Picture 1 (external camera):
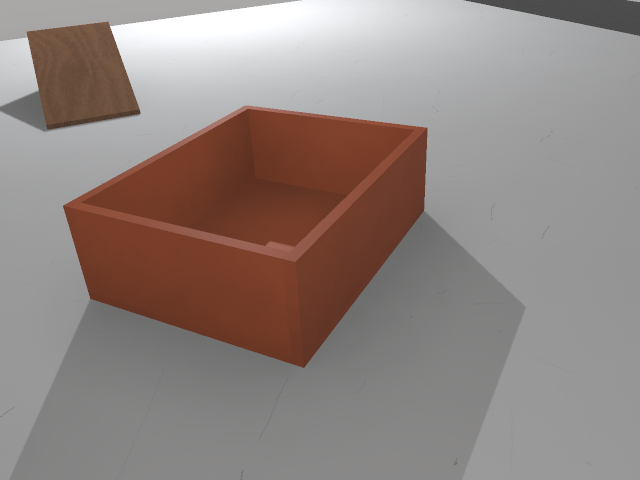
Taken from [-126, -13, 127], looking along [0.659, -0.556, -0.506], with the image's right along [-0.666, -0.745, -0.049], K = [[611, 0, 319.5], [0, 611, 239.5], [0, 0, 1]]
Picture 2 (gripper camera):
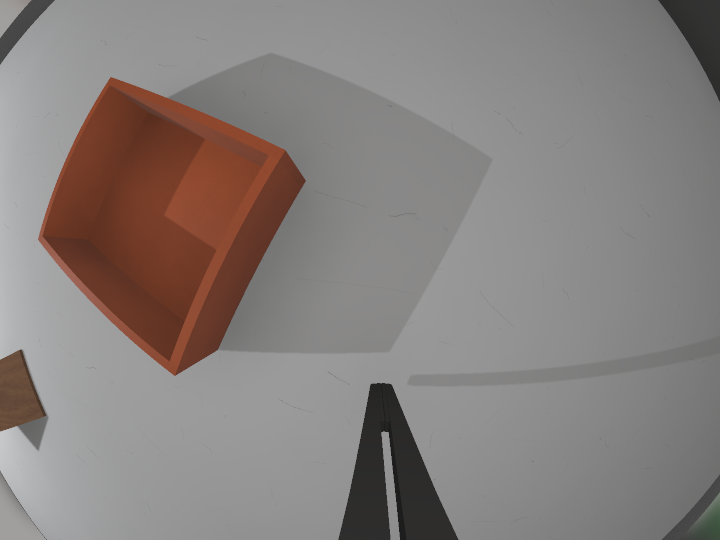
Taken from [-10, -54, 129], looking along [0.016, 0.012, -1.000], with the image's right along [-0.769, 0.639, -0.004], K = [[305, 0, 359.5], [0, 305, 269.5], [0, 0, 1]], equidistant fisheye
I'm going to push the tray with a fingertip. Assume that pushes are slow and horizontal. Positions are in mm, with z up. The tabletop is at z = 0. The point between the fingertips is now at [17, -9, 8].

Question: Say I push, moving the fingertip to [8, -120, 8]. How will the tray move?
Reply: It slides, and turns counterclockwise by about 20° (seen from above).

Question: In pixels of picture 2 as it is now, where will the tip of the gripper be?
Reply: [233, 173]

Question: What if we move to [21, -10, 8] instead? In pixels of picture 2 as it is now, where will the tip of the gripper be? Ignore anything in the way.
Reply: [371, 389]

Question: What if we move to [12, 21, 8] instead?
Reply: [430, 425]

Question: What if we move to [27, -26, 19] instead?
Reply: [332, 383]
